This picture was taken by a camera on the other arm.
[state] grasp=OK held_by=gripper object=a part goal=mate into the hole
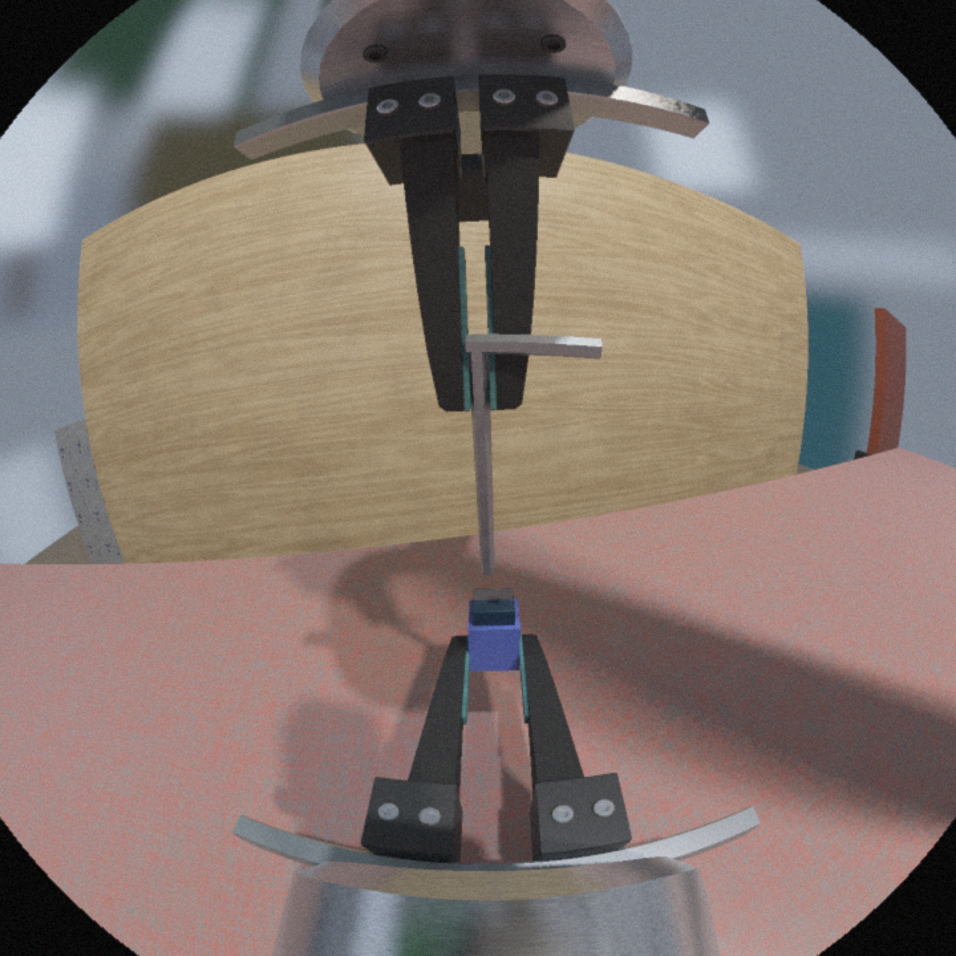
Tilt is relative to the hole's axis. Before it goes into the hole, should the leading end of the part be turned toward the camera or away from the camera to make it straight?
toward
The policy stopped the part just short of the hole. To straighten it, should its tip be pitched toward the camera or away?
Its tip should be pitched toward the camera.
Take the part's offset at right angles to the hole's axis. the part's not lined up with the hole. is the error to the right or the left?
to the left
